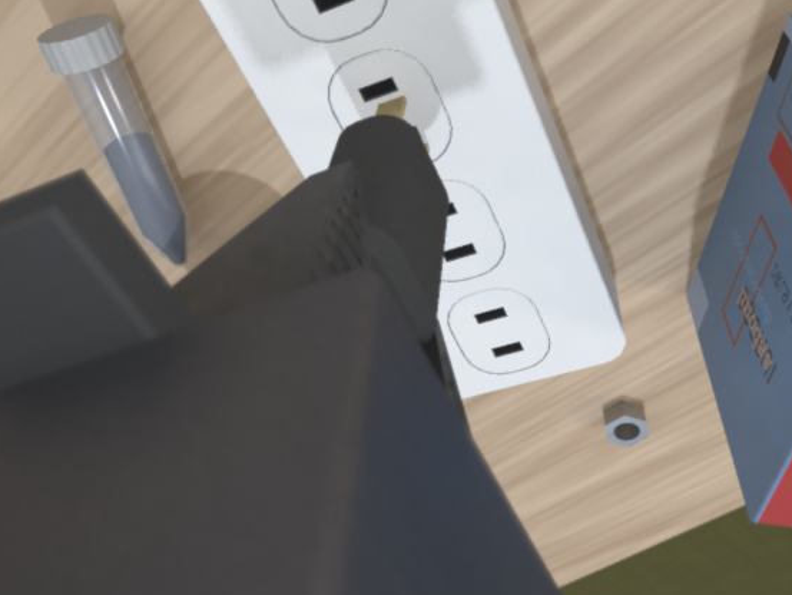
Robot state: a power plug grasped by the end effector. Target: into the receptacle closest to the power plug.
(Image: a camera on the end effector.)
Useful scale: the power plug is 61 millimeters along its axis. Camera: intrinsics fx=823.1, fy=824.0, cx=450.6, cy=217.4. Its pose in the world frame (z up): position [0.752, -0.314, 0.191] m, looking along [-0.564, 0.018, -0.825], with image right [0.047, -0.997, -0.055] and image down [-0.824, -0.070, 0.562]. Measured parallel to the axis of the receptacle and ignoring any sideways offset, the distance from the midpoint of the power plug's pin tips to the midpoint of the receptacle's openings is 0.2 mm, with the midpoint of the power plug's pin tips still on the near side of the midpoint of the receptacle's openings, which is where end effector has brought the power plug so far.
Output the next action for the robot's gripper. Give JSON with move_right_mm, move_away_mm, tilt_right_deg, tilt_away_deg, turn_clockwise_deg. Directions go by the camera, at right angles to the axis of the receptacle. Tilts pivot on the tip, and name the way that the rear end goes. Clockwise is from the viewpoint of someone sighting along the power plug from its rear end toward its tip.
{"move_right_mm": -3.7, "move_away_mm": -1.9, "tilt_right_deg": 0, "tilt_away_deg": 0, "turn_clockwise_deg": 0}
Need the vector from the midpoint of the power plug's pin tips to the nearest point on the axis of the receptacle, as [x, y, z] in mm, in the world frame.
[2.5, 3.2, 0.0]
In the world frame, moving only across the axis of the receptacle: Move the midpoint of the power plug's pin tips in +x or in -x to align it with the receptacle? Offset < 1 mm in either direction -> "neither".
+x
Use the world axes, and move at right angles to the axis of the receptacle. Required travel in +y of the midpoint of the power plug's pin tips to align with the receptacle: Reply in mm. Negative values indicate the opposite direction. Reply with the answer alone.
3.2
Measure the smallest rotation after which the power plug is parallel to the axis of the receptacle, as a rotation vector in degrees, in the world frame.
[0, 0, 0]
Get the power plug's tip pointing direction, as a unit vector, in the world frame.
[0.00, 0.00, -1.00]
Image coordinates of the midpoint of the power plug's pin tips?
x=404, y=125
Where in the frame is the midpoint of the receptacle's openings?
x=390, y=114
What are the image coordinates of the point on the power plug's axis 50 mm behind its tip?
x=375, y=262
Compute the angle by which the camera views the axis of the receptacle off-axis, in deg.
28.0°
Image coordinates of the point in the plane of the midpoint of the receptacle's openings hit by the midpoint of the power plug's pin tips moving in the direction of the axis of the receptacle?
x=404, y=125
